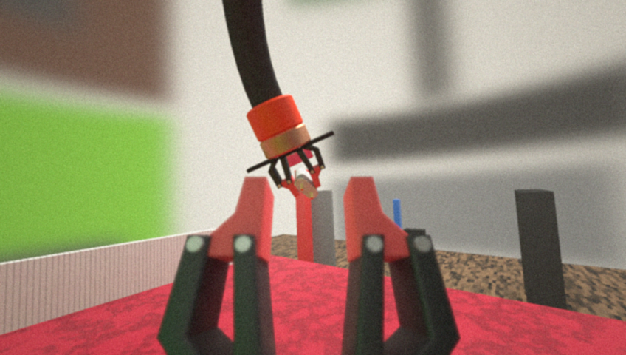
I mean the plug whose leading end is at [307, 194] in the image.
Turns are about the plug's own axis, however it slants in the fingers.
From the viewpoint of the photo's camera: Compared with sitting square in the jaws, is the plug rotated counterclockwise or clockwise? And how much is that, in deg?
Counterclockwise, 22 degrees

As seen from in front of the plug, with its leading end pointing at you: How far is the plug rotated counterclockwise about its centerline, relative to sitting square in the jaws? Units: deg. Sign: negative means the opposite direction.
+22

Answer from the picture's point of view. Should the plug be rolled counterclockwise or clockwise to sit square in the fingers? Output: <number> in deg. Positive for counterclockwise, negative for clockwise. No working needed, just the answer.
-22
